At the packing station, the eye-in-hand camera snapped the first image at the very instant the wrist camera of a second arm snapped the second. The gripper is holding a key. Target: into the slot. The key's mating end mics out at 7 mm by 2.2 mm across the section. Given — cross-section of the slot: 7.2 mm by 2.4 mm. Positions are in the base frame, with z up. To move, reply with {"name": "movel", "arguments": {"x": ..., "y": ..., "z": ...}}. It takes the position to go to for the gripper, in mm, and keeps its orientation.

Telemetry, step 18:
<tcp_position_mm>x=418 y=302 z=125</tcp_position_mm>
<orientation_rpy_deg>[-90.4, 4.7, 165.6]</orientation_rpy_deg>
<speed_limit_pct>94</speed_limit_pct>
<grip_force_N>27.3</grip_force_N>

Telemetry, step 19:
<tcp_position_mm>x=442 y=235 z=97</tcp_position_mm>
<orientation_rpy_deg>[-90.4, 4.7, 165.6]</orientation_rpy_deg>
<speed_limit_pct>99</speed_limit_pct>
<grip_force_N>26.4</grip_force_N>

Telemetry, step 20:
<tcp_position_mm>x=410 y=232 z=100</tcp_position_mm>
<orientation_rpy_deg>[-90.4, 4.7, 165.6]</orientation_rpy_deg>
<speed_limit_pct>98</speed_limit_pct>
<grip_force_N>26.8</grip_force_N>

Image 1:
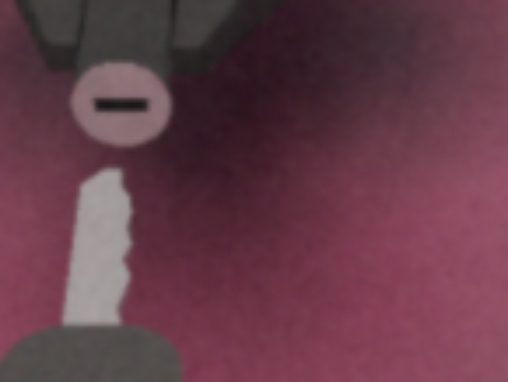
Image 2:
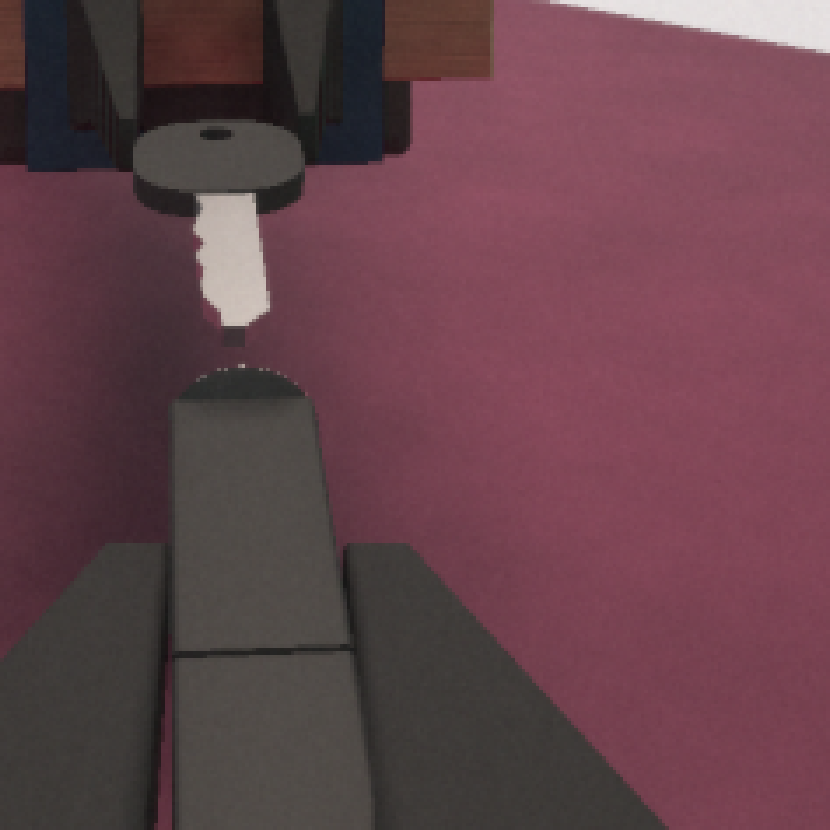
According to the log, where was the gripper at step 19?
x=442 y=235 z=97

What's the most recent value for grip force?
26.8 N

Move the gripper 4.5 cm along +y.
{"name": "movel", "arguments": {"x": 410, "y": 277, "z": 100}}
